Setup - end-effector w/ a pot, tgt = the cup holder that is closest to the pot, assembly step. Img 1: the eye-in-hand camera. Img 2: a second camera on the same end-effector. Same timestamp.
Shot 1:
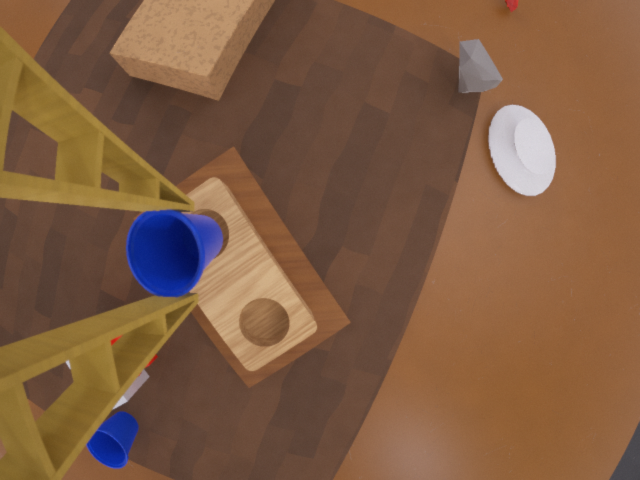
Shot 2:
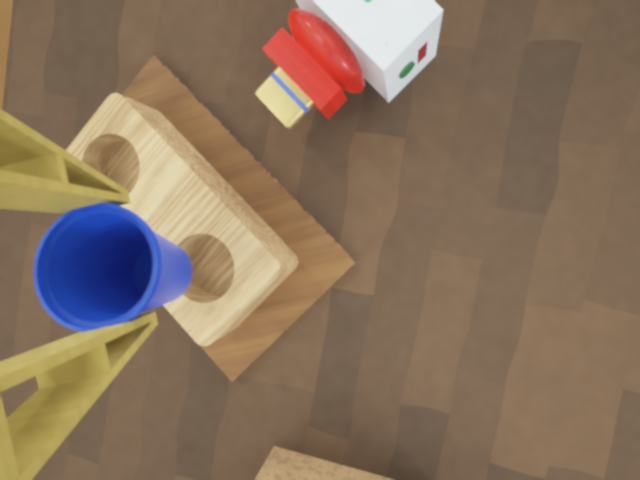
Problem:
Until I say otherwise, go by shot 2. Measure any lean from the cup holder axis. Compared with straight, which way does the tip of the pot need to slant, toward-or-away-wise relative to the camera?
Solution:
Toward the camera
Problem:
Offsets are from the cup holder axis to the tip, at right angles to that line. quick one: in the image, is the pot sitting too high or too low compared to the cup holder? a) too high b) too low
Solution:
a
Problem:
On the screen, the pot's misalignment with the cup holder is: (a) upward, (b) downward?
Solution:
(a) upward
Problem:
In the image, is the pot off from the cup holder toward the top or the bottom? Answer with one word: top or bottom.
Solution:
top
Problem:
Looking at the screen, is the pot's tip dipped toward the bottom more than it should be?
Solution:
Yes
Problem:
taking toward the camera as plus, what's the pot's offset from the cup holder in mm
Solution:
-4.0 mm
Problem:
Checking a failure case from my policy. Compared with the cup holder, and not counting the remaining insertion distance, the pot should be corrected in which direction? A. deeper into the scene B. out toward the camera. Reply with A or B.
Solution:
B
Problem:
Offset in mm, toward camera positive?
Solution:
-4.0 mm
